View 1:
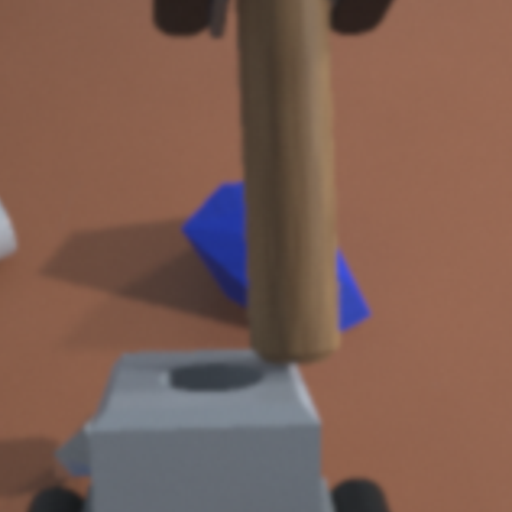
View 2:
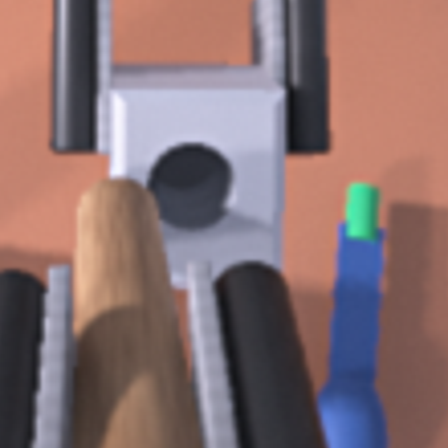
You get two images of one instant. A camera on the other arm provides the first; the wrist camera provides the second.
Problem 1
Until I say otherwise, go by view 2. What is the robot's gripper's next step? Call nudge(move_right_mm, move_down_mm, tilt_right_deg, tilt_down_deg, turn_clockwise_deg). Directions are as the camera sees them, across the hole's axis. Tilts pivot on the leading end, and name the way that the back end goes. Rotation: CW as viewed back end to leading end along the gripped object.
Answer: nudge(9.5, -2.9, -1, -4, 0)
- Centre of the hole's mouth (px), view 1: (211, 377)
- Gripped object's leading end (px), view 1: (295, 358)
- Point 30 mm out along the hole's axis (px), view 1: (204, 99)
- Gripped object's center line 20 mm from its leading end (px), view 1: (288, 181)
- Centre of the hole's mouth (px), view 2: (192, 186)
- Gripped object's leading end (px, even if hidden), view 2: (117, 211)
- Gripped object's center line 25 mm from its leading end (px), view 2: (123, 291)
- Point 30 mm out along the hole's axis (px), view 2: (215, 259)
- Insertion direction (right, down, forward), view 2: [-0.01, -0.04, 1.00]
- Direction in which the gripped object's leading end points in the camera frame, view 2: [-0.03, -0.10, 0.99]
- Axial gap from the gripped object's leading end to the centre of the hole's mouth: 1 mm
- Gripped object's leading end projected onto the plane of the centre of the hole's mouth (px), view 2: (117, 209)
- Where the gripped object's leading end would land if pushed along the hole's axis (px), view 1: (295, 367)
